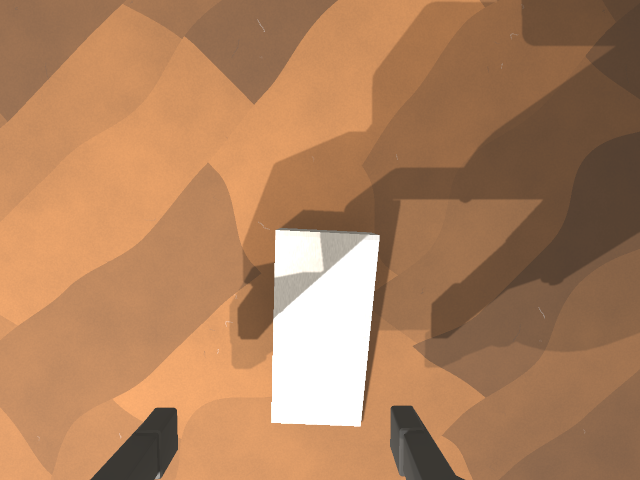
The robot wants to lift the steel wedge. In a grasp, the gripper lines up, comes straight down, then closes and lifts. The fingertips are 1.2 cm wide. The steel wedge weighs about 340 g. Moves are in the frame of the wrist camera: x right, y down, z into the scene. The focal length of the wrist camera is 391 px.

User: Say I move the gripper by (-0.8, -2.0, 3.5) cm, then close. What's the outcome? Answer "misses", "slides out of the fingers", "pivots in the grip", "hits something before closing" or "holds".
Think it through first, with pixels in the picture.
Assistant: Open fingertips: (189, 341) and (357, 340)
Their height above the table: 0.7 cm
Way in: a finger hits the steel wedge at (370, 328).
Answer: hits something before closing

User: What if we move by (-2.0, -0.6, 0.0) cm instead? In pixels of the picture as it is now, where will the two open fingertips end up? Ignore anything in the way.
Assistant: (118, 409) and (330, 407)

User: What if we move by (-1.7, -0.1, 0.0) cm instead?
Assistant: (126, 425) and (339, 423)

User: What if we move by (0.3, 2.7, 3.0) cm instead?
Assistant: (212, 459) and (385, 458)

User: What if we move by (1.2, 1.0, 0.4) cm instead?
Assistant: (218, 452) and (423, 449)

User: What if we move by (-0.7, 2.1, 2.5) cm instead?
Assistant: (182, 450) and (360, 448)
